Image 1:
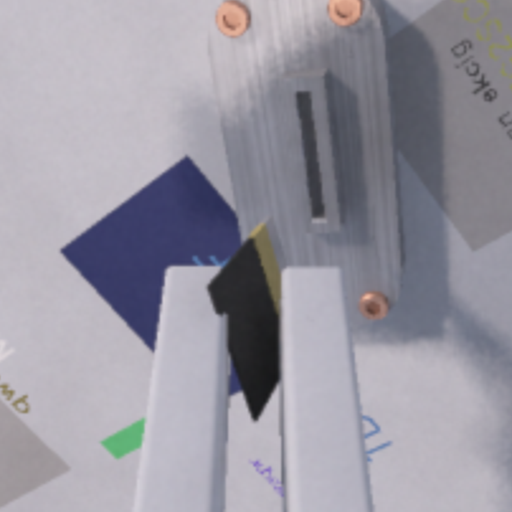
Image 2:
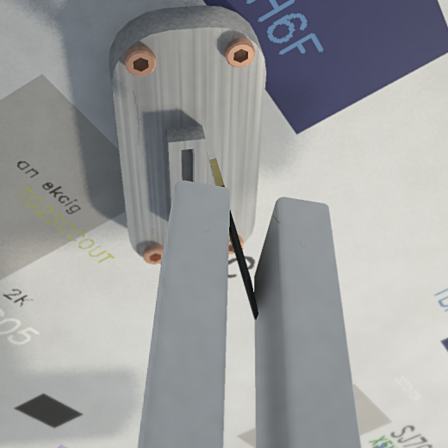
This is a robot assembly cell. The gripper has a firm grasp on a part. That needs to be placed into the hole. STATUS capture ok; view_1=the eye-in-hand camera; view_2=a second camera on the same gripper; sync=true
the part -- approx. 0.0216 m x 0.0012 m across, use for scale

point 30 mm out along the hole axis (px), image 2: (212, 305)
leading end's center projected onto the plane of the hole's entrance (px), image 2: (205, 133)
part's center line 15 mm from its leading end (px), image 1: (260, 314)
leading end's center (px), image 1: (287, 275)
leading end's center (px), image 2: (216, 178)
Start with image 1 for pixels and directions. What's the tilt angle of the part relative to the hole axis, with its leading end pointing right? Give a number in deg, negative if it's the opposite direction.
5.9
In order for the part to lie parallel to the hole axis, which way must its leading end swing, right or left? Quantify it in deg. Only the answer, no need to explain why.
5.9° left
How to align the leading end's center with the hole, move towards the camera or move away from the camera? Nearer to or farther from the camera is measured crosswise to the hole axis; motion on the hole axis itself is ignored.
towards
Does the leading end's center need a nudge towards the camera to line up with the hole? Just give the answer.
yes
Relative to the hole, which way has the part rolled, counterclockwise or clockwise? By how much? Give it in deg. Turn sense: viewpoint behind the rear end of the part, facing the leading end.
10.4° counterclockwise
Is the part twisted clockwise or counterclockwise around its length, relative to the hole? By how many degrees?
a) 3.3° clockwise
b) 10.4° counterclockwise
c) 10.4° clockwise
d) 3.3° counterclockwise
b
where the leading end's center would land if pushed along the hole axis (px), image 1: (301, 240)
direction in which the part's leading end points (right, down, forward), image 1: [0.29, -0.43, 0.85]
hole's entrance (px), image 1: (311, 159)
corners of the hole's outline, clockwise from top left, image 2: (181, 151), (192, 149), (194, 226), (183, 227)
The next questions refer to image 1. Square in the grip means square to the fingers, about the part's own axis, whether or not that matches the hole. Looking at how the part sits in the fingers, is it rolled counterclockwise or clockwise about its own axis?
counterclockwise
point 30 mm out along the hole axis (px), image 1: (272, 241)
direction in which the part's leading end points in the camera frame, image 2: [-0.25, -0.80, 0.54]
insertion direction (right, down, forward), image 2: [-0.20, -0.74, 0.64]
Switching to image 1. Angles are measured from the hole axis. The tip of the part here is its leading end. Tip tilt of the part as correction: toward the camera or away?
As correction, the tip should be tilted 4.4° toward the camera.
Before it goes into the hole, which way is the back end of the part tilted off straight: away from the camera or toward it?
The back end is tilted 4.4° toward the camera.
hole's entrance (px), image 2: (188, 190)
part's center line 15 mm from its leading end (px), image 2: (236, 244)
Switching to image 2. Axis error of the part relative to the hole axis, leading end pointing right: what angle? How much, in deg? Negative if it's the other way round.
-2.0
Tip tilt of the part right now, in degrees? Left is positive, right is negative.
+2.0°
